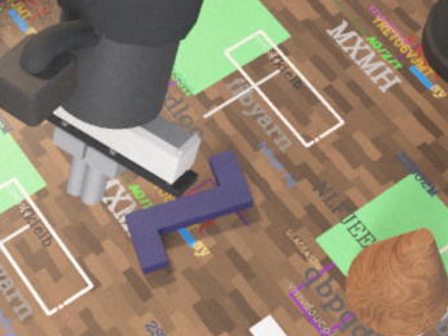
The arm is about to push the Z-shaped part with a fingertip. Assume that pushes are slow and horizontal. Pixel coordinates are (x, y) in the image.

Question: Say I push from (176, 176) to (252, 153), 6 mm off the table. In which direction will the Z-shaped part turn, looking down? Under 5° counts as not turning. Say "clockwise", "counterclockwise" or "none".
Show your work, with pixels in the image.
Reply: In the image, it goes mostly right.
The center of mass is at (189, 210).
The push's line passes above the center of mass.
Pushing right, above the center of mass, turns it clockwise.
Answer: clockwise
